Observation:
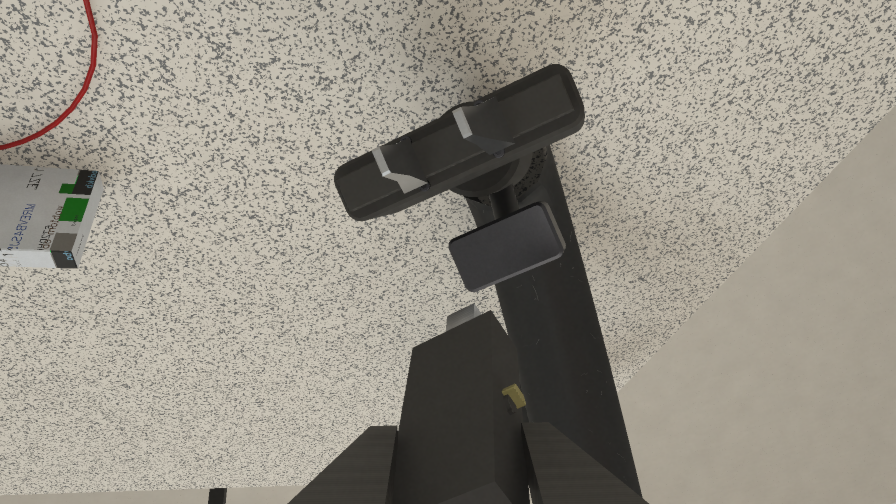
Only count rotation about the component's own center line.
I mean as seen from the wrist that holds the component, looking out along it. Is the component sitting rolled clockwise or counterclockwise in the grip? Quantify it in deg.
30 degrees counterclockwise

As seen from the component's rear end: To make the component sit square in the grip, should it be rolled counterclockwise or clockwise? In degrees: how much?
30 degrees clockwise

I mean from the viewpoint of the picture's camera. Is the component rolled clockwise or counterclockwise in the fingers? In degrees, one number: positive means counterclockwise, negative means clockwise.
30
